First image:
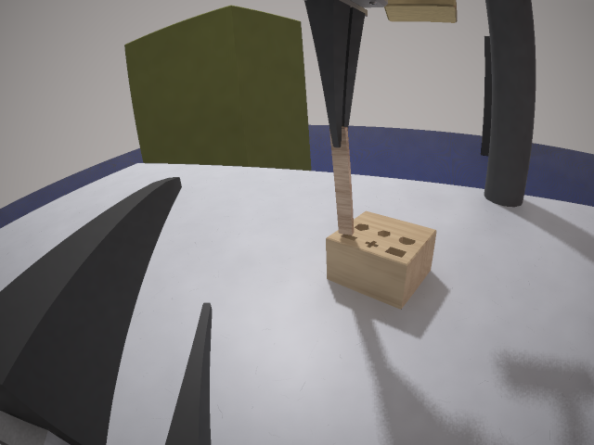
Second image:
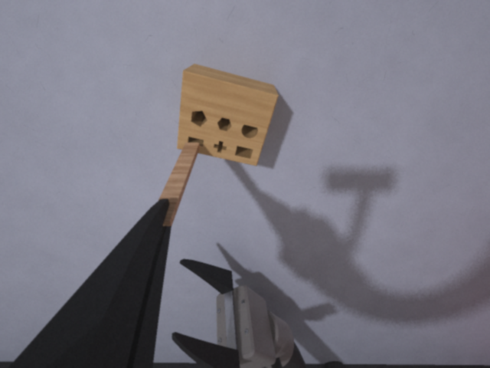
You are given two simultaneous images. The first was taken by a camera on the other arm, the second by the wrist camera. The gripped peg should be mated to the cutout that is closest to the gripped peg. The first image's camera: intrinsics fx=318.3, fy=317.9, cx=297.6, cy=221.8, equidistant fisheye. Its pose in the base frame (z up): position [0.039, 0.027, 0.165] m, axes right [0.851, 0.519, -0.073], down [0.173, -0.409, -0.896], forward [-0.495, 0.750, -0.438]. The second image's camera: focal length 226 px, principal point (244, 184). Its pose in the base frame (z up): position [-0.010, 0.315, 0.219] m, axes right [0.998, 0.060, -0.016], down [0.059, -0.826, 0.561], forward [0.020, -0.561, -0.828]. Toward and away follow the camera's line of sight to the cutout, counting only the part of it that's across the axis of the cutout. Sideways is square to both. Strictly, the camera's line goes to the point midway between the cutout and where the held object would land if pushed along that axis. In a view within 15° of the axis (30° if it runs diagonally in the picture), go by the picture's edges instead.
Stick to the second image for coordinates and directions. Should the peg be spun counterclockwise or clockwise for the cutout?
Clockwise

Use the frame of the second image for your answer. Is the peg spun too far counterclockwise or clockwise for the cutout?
Counterclockwise

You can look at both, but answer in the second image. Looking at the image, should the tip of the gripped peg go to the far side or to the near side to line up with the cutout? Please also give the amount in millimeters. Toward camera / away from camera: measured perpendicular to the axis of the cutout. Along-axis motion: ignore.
Near side, 2.1 mm

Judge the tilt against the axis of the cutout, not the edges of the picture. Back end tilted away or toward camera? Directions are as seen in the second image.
away

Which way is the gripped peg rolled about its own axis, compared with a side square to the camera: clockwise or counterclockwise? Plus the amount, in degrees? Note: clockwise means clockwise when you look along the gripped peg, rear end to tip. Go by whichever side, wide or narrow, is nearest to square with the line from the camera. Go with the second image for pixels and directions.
Counterclockwise, 27 degrees
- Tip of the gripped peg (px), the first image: (346, 233)
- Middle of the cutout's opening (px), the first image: (349, 236)
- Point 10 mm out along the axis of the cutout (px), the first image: (349, 225)
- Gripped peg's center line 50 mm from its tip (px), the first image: (342, 175)
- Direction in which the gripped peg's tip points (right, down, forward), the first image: [0.13, 0.85, 0.50]
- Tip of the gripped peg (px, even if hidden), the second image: (192, 144)
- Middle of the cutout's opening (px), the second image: (195, 141)
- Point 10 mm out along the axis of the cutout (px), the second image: (193, 146)
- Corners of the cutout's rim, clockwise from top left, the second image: (188, 136), (203, 140), (202, 146), (187, 143)
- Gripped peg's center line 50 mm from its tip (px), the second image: (177, 182)
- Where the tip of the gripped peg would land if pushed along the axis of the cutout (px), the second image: (193, 143)
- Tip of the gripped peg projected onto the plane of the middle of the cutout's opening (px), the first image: (346, 237)

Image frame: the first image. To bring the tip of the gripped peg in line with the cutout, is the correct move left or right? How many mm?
Right, 2.2 mm

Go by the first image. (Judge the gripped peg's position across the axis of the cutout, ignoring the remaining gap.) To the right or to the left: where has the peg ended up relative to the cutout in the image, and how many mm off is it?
To the left, 2.2 mm
